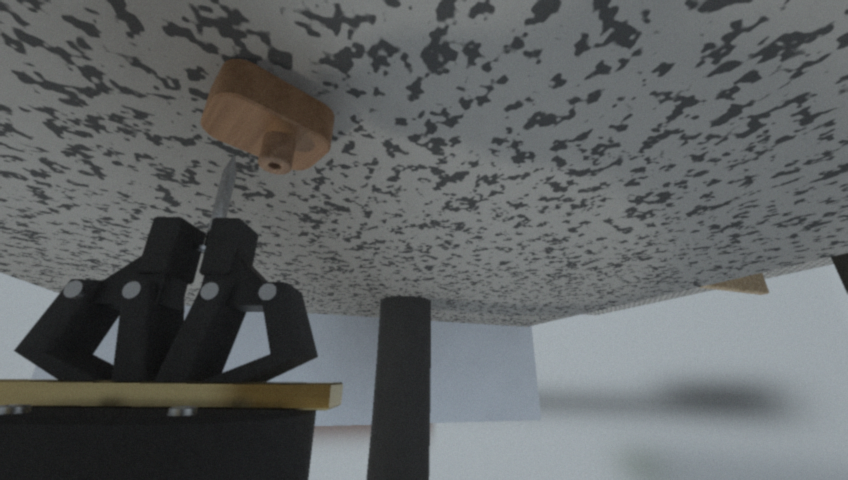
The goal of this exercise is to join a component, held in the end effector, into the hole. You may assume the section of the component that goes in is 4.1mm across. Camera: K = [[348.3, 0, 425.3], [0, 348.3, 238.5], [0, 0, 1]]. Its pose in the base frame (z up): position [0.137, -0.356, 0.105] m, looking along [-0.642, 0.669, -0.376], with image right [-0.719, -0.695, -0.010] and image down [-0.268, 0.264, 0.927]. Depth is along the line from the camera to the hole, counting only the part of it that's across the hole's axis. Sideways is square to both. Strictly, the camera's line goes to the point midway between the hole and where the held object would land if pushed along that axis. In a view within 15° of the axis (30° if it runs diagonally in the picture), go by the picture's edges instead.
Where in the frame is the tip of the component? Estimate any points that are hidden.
[234, 155]
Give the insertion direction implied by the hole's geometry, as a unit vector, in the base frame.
[0.00, 0.00, -1.00]
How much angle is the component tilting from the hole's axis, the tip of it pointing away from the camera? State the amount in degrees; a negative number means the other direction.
-10.7
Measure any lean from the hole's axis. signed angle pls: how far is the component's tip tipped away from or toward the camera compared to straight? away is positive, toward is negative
-10.7°
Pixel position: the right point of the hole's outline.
[281, 168]
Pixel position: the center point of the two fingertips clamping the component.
[209, 226]
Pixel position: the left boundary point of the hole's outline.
[268, 164]
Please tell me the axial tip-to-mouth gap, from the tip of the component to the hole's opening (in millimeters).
8.1 mm
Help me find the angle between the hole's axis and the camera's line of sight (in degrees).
59.4 degrees
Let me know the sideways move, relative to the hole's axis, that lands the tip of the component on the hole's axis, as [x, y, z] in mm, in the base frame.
[-16.0, 10.0, 0.0]
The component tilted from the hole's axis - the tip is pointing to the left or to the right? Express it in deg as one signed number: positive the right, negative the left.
0.2
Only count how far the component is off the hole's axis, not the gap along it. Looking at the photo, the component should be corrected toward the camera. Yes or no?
No
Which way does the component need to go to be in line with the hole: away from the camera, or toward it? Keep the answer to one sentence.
It needs to go away from the camera.
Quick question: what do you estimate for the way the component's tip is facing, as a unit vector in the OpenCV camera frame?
[0.11, -0.97, 0.22]
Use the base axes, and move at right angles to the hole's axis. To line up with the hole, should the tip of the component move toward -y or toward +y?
+y
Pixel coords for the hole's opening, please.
[274, 166]
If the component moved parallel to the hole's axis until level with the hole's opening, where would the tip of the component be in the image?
[239, 135]
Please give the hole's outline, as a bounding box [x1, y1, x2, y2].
[268, 163, 281, 169]
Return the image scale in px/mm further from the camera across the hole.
1.3
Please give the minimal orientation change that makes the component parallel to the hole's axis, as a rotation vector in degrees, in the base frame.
[10, 2, 0]
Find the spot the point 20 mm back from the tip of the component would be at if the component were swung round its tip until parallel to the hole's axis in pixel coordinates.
[220, 210]
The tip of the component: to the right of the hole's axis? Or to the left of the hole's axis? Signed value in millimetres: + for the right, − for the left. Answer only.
-13.2
